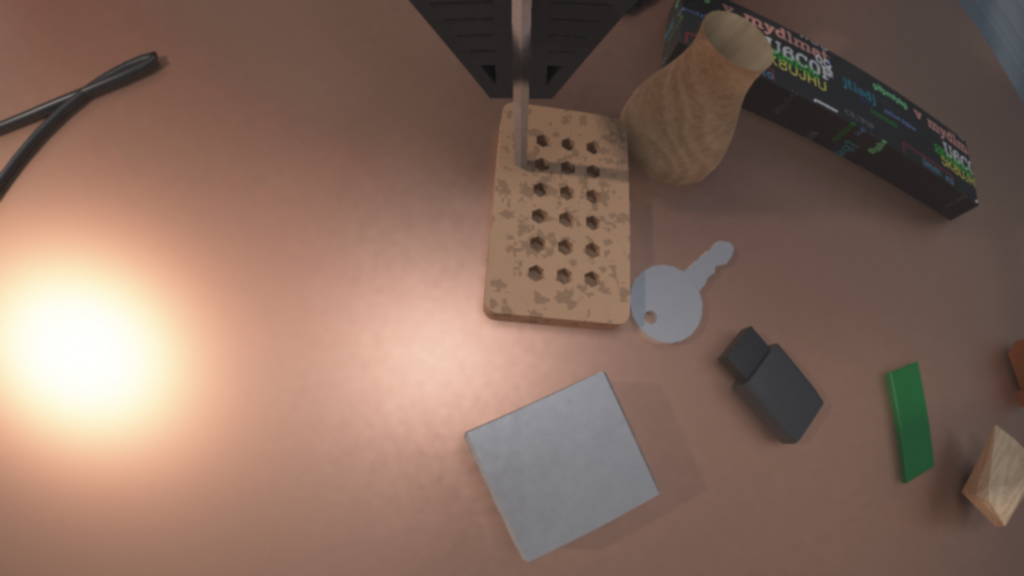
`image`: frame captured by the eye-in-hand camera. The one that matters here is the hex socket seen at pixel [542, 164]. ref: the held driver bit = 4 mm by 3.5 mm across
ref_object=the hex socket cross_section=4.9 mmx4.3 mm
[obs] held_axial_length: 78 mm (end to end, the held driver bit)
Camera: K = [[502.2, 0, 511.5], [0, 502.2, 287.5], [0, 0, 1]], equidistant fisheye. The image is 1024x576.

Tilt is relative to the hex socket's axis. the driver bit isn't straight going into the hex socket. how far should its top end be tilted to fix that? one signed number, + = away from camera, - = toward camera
+4.1°

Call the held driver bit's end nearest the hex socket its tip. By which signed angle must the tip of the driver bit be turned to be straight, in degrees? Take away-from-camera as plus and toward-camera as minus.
-4.1°

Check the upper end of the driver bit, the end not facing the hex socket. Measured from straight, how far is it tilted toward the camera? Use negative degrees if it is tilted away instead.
4.1°

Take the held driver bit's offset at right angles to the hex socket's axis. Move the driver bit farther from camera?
Yes

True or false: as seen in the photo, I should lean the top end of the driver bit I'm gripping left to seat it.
False

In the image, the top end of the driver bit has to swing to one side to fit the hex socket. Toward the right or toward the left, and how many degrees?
Toward the right, 6.5°

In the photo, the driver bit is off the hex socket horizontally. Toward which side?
The left side

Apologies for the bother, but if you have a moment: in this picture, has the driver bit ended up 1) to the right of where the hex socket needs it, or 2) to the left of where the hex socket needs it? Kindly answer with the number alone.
2
